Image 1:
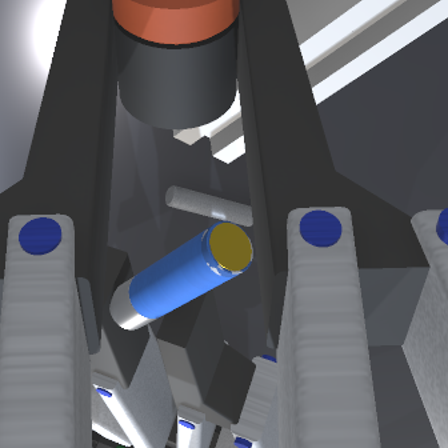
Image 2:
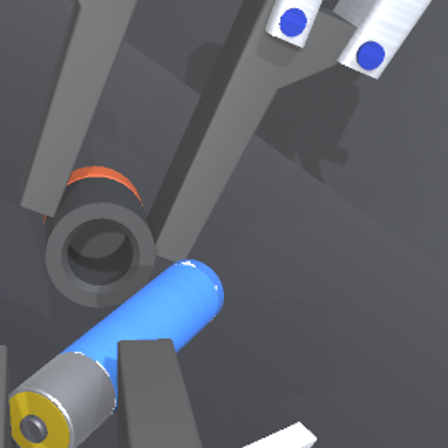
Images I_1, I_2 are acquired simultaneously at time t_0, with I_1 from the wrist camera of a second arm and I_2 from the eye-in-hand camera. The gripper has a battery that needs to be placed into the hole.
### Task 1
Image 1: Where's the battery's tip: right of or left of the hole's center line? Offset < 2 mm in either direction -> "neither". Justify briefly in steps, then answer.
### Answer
Tip at (231, 246), hole at (177, 88)
Gap along the axis ≈ 31.5 mm
Pushed straight in, it lands at (236, 127)
Its miss has a component of 58.7 px right
Scale that way ≈ 5.88 px/mm
Offset = 58.7 / 5.88 = 10.0 mm
Answer: Right
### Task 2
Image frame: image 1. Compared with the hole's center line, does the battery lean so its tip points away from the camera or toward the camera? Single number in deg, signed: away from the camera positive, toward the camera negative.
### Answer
-16
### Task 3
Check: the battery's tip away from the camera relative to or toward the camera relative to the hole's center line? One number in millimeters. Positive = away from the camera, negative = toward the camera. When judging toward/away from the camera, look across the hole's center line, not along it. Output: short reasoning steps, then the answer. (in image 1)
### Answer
Image 1: tip at (231, 246), hole at (177, 88)
Image 2: tip at (193, 290), hole at (100, 256)
Let g be the gap along the axis, d the offset away from image 1's camera, and s the offset to the right in image 1
s ≈ 10.0 mm
In image 1 it looks 30.3 mm out along the axis: 0.75 g - 0.66 d + 0.03 s = 30.3
In image 2 it looks 7.6 mm out along the axis: 0.35 g + 0.82 d + 0.44 s = 7.6
Solving: g = 31.6 mm, d = -9.6 mm
Answer: -9.6
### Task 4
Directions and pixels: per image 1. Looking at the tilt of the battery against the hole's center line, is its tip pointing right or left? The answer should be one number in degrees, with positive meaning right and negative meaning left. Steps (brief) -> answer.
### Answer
Tip at (231, 246)
30 mm back along its center line: (157, 290)
If it were straight, that would be at (227, 332)
The difference has a component of 70.5 px left
At about 4.6 px/mm, that's 70.5 / 4.6 = 15.3 mm
Its rear end leans asin(15.3 / 30) = 31° that way, so its tip points right
Answer: 31
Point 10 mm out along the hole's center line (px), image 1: (178, 129)
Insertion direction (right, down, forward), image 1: [0.00, -0.77, -0.64]
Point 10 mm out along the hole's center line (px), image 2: (104, 276)
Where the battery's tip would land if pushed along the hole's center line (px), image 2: (169, 224)
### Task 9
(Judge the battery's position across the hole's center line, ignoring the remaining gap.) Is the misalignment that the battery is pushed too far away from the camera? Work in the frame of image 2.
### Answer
No
